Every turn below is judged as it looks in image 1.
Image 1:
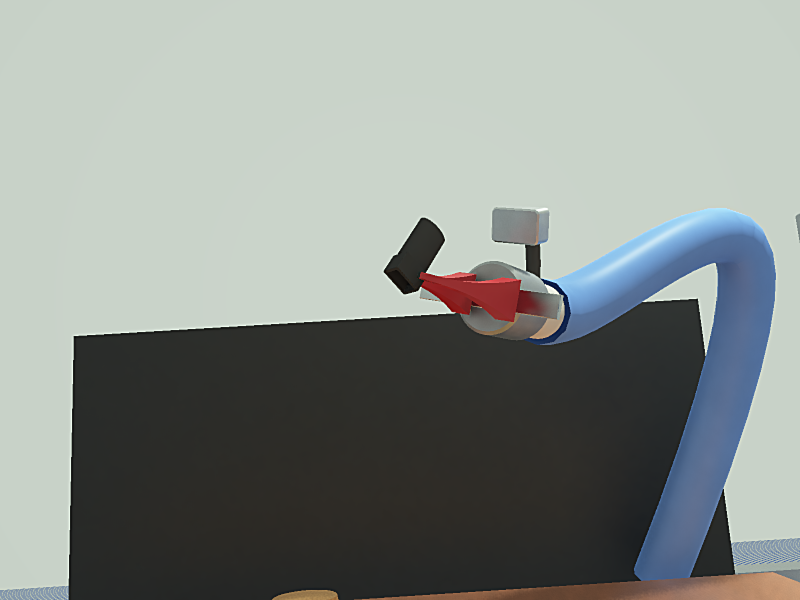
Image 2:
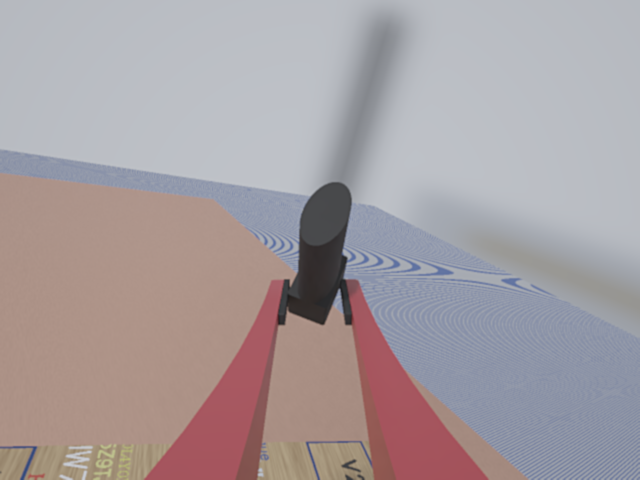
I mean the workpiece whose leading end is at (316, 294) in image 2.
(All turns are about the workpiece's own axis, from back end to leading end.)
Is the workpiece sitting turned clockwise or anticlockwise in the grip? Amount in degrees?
22° anticlockwise
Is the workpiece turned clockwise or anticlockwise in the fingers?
anticlockwise
